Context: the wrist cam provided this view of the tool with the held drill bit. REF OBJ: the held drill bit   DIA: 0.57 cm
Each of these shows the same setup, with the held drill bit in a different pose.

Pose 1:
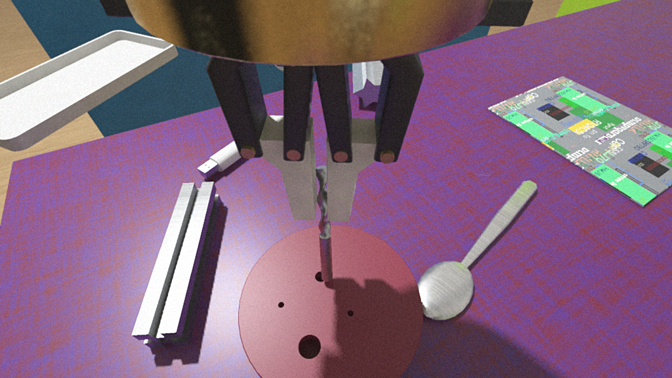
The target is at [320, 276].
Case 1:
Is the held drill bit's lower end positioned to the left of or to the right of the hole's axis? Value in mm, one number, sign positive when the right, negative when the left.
3.3

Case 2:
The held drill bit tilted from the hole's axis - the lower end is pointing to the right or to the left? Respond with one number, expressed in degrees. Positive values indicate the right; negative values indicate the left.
1

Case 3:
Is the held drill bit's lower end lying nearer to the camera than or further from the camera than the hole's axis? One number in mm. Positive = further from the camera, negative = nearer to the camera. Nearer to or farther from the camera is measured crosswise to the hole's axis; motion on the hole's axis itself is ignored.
-2.6

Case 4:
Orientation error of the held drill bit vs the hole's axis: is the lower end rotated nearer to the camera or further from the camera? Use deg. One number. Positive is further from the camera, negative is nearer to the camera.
-19

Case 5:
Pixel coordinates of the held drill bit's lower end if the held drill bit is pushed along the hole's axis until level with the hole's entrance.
[327, 280]

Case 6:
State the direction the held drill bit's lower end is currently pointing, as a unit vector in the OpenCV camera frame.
[0.02, 0.87, 0.49]

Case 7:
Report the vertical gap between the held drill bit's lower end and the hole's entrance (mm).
3.0

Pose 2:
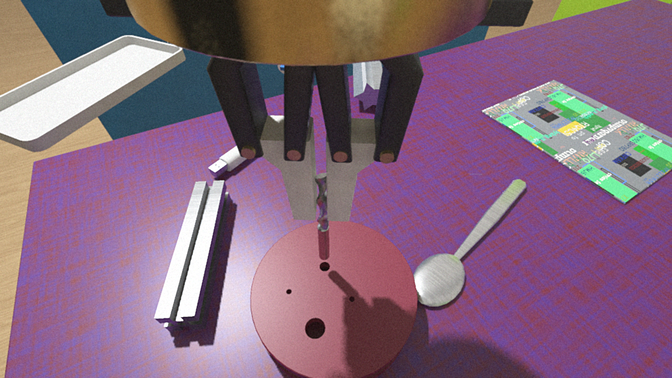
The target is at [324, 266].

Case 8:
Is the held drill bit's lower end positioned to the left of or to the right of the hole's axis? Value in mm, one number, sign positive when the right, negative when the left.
0.0

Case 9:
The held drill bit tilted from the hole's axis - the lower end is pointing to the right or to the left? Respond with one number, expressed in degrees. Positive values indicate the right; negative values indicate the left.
0

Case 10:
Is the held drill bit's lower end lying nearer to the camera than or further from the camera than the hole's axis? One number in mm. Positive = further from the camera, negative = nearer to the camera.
0.0

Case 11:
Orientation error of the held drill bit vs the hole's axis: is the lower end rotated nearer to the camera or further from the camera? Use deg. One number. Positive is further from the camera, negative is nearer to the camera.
0

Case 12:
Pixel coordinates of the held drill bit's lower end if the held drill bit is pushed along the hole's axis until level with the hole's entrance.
[324, 266]

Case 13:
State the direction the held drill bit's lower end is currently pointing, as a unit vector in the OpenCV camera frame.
[-0.01, 0.67, 0.75]

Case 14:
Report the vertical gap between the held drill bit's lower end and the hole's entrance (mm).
11.9

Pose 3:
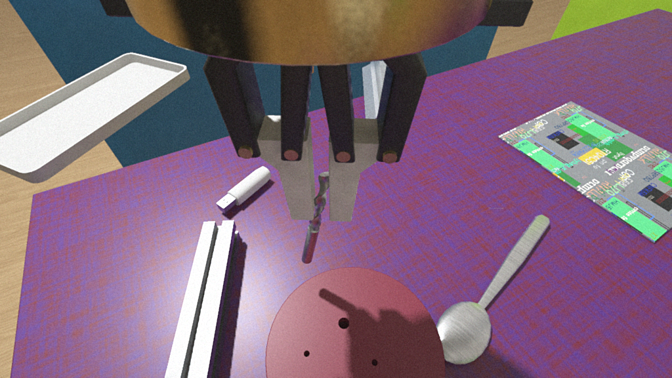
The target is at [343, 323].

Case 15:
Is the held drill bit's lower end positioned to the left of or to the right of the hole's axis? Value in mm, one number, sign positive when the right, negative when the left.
-18.5

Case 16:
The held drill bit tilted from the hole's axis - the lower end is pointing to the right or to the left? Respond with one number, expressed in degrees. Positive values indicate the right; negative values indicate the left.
-11

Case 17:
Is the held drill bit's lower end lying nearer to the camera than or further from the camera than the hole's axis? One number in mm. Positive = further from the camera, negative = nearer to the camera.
26.6

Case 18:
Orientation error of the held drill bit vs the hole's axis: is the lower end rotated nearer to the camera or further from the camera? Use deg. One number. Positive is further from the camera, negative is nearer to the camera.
-3

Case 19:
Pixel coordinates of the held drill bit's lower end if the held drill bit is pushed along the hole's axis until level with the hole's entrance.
[308, 278]

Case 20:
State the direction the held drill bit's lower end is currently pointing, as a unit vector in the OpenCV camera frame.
[-0.19, 0.70, 0.69]

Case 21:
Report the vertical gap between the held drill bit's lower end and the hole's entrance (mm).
22.1

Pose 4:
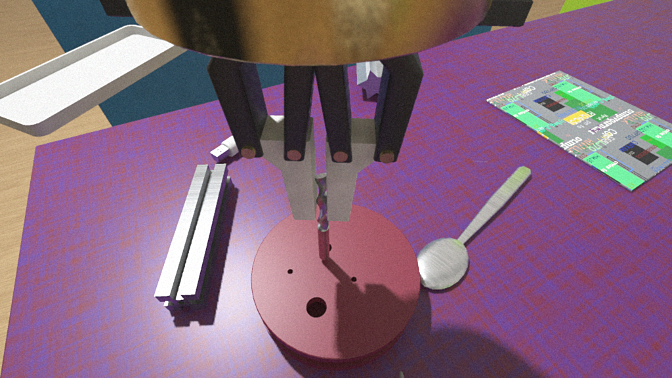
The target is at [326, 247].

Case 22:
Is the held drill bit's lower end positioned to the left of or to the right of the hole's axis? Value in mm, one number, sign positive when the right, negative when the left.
-1.4

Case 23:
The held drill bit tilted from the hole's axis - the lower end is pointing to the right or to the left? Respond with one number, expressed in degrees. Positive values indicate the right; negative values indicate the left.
0

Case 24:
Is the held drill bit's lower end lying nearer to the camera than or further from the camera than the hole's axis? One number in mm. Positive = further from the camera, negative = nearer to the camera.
-6.9

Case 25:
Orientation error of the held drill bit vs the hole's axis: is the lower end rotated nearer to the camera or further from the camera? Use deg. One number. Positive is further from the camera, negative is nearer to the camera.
0

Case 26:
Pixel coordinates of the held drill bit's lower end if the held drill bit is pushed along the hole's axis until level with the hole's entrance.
[324, 258]

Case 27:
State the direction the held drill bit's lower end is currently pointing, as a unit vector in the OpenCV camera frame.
[-0.01, 0.67, 0.75]

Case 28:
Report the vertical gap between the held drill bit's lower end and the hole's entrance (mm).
2.9

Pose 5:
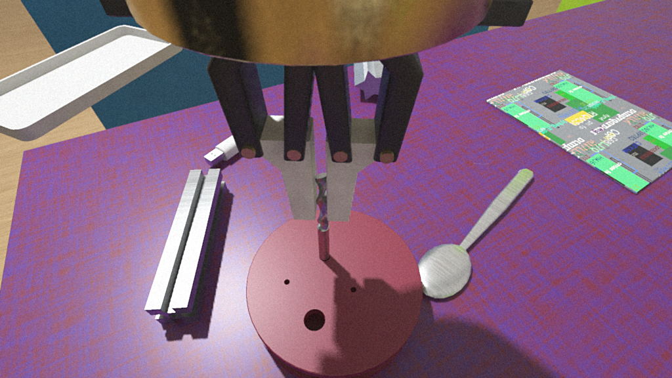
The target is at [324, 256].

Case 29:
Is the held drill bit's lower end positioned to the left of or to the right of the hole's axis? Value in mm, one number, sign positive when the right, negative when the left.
-0.2

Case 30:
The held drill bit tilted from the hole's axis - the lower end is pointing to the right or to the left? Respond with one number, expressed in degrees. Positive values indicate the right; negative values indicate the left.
0

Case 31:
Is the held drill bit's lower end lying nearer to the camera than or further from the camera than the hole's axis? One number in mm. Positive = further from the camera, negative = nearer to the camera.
0.0

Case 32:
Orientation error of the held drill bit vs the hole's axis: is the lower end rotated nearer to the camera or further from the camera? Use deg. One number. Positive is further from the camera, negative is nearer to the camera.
0

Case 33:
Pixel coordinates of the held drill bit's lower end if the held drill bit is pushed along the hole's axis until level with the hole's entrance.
[324, 256]

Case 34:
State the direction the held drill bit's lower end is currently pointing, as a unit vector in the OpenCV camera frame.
[-0.01, 0.67, 0.75]

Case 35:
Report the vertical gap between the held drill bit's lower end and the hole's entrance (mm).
0.2
